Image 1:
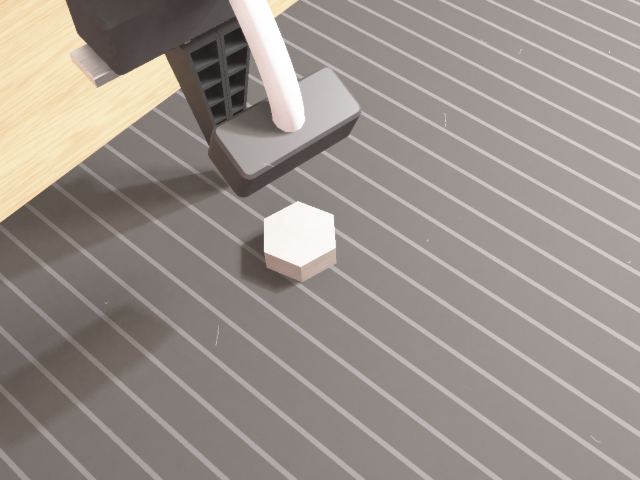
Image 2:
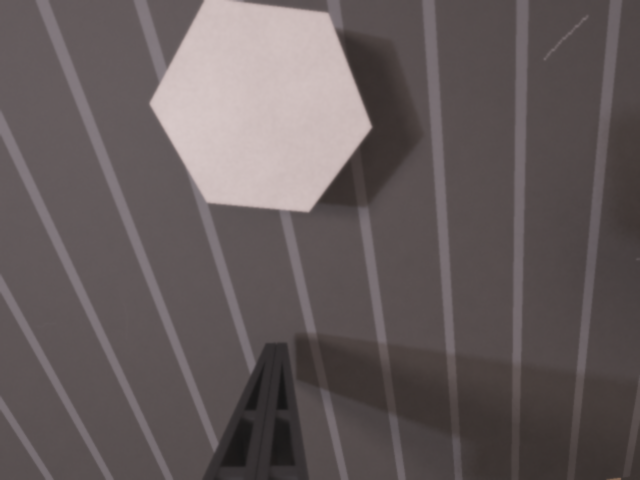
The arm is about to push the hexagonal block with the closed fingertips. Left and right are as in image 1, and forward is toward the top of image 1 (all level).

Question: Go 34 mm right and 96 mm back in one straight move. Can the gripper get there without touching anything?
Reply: No
